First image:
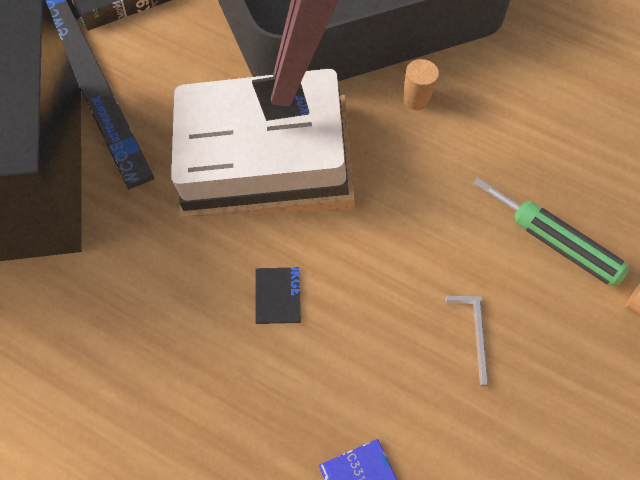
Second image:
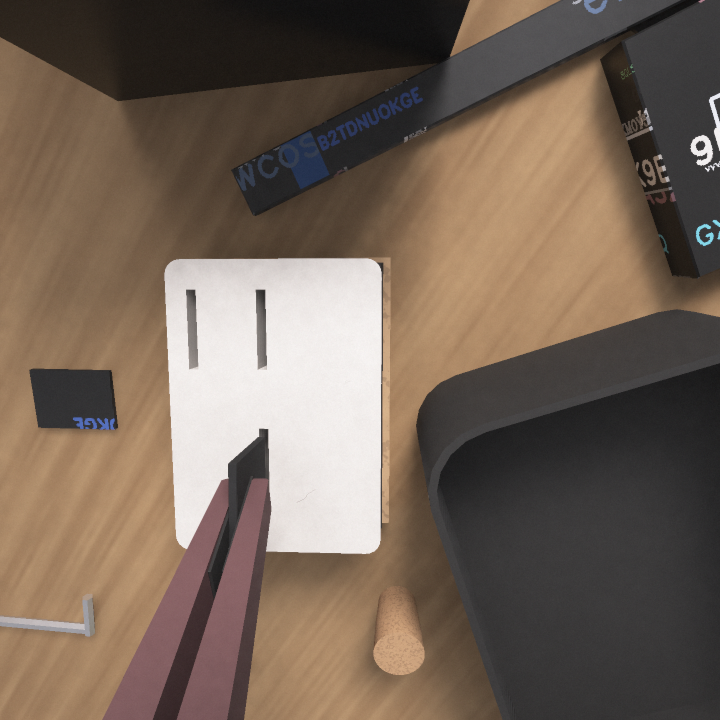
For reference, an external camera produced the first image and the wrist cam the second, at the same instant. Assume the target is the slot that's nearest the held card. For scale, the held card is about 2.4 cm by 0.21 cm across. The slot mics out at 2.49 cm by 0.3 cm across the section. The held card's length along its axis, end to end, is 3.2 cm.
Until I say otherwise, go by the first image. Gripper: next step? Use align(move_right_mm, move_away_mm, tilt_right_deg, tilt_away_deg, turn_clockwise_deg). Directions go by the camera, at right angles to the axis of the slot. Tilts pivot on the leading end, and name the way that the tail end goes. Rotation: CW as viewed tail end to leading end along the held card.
align(-0.4, -1.1, 4, -3, 0)

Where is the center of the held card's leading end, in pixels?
(287, 116)

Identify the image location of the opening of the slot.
(289, 126)

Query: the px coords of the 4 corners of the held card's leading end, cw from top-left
(266, 118), (309, 111), (309, 114), (266, 121)

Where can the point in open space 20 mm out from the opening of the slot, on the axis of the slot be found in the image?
(284, 104)

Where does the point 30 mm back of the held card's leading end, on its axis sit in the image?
(275, 80)

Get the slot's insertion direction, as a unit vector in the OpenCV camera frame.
[0.10, 0.45, 0.89]

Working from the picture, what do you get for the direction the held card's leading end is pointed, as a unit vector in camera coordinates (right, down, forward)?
[0.17, 0.48, 0.86]

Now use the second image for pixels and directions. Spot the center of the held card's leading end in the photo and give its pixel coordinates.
(261, 476)

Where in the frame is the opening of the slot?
(264, 466)

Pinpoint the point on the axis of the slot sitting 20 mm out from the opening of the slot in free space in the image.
(246, 490)

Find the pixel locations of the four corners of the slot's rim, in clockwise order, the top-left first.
(258, 428), (268, 428), (269, 504), (260, 504)

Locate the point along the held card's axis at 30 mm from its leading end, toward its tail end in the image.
(235, 510)

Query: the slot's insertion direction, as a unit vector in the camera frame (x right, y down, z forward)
[0.05, -0.11, 0.99]

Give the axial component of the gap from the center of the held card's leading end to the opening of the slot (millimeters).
7.6 mm

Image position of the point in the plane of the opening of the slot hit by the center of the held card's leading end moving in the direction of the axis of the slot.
(267, 467)

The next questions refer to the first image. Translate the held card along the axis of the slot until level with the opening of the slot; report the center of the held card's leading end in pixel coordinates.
(289, 124)
